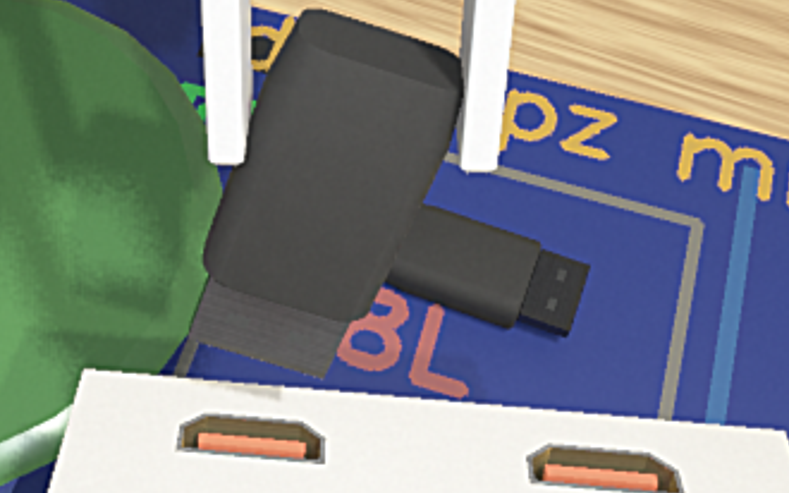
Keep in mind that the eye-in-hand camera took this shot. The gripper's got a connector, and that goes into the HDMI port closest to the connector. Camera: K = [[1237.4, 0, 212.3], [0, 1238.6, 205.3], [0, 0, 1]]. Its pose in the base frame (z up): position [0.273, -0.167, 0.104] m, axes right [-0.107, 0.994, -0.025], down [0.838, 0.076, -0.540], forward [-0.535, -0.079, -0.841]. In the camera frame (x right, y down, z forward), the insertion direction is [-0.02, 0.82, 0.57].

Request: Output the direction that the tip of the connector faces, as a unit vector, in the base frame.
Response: [0.36, -0.26, -0.89]

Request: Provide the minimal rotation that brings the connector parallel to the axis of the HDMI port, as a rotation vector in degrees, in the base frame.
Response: [14, 0, 6]

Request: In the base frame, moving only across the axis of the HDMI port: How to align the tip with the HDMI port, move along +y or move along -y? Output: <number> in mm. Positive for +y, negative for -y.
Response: 0.0

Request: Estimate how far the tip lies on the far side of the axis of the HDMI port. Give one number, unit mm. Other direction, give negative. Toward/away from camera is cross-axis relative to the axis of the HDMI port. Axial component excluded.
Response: -0.1

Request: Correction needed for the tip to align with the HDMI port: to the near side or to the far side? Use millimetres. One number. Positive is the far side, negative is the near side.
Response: 0.1

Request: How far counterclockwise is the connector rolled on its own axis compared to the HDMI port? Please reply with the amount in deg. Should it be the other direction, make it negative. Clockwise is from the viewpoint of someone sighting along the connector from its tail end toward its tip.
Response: 0

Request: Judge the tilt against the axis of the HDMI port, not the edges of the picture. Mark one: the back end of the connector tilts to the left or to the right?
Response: right

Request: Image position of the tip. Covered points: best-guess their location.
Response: (256, 345)

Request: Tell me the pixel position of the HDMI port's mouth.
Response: (251, 436)

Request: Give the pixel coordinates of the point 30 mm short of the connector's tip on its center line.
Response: (362, 97)

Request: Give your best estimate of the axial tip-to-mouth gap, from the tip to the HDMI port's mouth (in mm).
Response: 12.8 mm

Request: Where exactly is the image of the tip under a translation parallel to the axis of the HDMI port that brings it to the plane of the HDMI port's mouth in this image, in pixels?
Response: (252, 437)

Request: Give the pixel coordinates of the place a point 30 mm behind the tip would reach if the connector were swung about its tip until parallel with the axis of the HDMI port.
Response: (270, 79)
